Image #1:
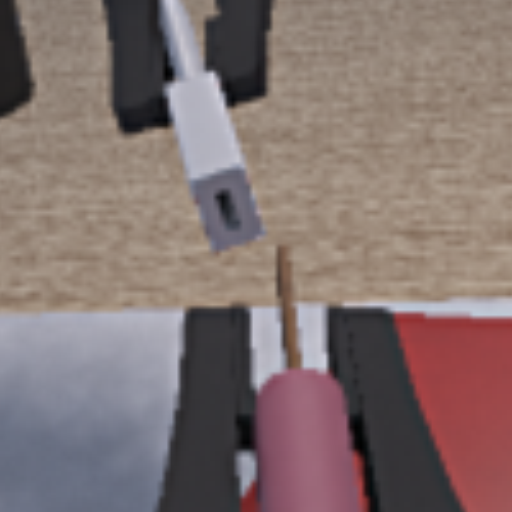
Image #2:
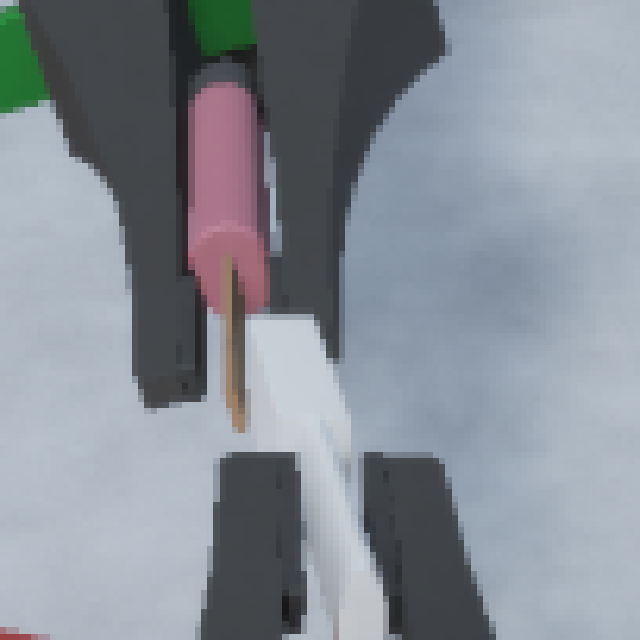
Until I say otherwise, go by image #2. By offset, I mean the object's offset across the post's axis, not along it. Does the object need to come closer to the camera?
No.
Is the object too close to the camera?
Yes.
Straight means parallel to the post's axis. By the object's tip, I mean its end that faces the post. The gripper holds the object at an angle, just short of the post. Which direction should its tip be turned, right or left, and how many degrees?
Right, 6 degrees
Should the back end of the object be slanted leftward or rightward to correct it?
It should be slanted leftward.
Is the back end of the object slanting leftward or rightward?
It slants rightward.
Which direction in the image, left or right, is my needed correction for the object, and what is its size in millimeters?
Left, 4.8 mm
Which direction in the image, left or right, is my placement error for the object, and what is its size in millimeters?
Right, 4.8 mm
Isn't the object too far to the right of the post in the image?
Yes
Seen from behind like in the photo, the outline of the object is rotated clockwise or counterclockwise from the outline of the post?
clockwise
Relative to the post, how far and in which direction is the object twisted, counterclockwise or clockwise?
It's twisted 17° clockwise.
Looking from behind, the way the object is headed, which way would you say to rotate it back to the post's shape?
Counterclockwise.
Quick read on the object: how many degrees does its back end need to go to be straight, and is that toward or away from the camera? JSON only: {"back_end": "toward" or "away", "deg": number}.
{"back_end": "away", "deg": 5}
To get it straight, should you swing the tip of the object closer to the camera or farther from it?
closer
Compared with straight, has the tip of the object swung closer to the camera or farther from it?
farther
